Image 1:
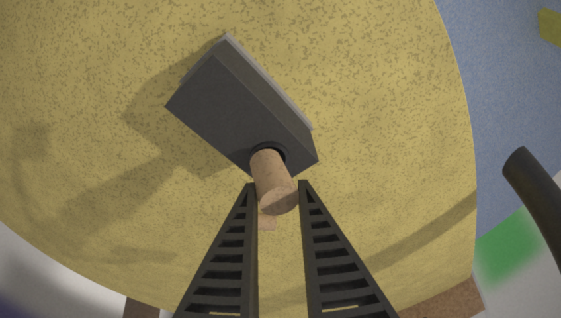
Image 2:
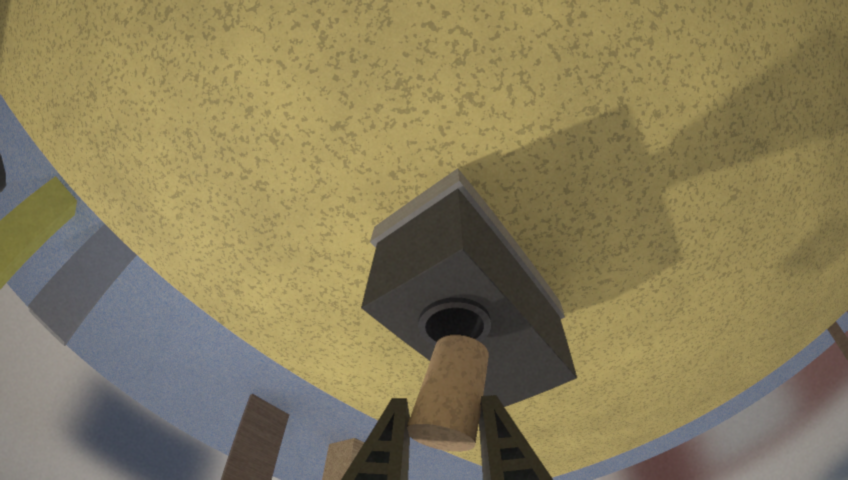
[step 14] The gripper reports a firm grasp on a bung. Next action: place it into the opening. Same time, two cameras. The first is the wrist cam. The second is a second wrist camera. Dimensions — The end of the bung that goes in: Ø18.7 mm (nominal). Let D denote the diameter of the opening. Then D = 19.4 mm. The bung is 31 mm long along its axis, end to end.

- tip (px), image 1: [265, 162]
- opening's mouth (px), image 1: [269, 159]
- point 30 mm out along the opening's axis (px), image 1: [271, 198]
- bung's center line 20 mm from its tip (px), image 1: [274, 186]
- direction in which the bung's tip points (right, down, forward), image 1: [-0.27, -0.59, 0.76]
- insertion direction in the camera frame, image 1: [-0.06, -0.65, 0.76]
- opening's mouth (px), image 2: [454, 327]
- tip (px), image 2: [461, 352]
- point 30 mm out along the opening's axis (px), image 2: [456, 408]
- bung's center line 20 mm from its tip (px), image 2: [448, 405]
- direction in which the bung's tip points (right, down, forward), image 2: [0.25, -0.60, 0.76]
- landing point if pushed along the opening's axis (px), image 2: [461, 335]
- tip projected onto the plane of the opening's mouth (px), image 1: [265, 154]

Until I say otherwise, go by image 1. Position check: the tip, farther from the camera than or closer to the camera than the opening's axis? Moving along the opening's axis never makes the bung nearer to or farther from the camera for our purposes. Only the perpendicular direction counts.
closer

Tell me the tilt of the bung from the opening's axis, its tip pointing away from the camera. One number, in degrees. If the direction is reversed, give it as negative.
+2.7

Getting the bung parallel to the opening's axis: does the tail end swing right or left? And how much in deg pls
12.2° left

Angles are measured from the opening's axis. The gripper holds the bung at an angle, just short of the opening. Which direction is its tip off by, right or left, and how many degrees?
Left, 12.2 degrees

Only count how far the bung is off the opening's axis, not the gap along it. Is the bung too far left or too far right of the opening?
left
